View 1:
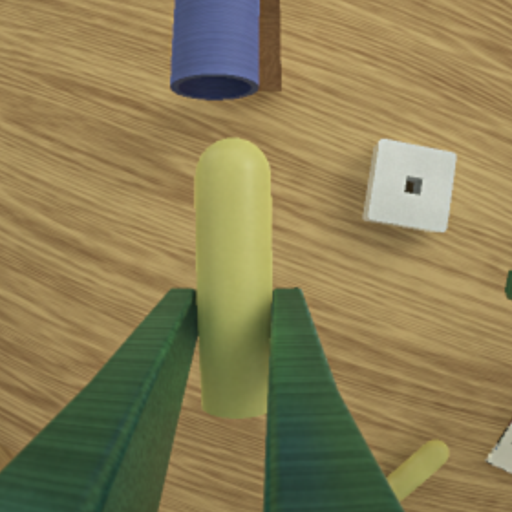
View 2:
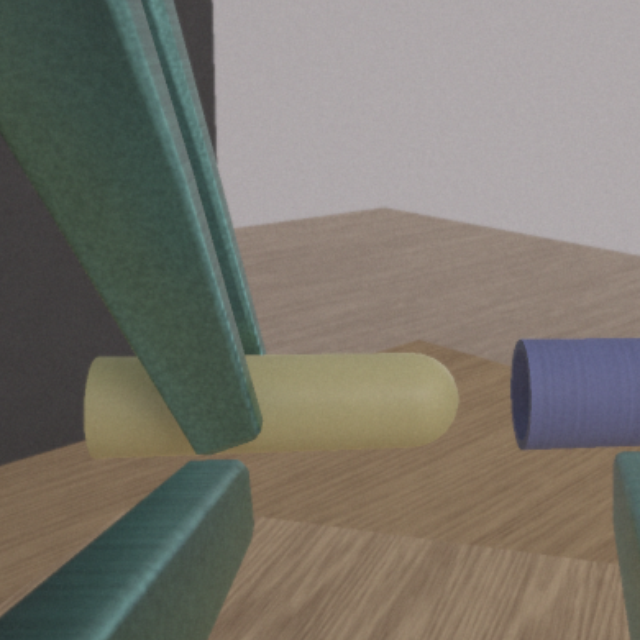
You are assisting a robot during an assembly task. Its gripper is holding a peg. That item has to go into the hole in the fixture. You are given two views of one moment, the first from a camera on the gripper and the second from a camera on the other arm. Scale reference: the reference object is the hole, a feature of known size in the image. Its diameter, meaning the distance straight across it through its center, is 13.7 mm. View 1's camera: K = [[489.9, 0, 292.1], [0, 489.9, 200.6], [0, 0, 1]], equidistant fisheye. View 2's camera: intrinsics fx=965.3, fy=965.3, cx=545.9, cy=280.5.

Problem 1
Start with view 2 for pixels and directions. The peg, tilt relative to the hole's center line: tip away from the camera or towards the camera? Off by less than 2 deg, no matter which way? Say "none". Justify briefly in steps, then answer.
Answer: If it were straight, the peg would be seen about 83° from end-on
It's seen about 83° from end-on
Its tail end leans 83 - 83 = 0°
Answer: none
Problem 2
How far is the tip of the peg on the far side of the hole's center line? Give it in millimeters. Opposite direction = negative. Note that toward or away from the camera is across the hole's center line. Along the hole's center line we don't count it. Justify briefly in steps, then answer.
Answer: View 2: tip at x=457, y=398, hole at x=520, y=394
View 1: tip at x=232, y=139, hole at x=214, y=88
Let g be the gap along the axis, d the offset away from view 2's camera, and s the offset downward in view 2
s ≈ 0.4 mm
In view 2 it looks 9.1 mm out along the axis: 0.98 g + 0.19 d = 9.1
In view 1 it looks 3.4 mm across the axis (right is positive): -0.88 d + 0.48 s = 3.4
Solving: g = 10.0 mm, d = -3.6 mm
Answer: -3.6
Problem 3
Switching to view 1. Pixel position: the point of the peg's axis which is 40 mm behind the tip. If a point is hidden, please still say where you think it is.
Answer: x=236, y=363
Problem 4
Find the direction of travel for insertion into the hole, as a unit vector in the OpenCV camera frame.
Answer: [-0.02, -1.00, 0.07]
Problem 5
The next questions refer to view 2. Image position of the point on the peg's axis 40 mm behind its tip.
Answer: x=162, y=406
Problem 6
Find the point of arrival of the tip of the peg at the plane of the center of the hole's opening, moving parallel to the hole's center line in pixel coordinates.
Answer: x=525, y=397
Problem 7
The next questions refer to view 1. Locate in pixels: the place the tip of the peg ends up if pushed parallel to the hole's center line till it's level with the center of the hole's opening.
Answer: x=233, y=86
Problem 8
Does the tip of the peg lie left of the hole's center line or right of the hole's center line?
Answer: right
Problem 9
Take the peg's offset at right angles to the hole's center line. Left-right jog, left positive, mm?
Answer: 3.4 mm
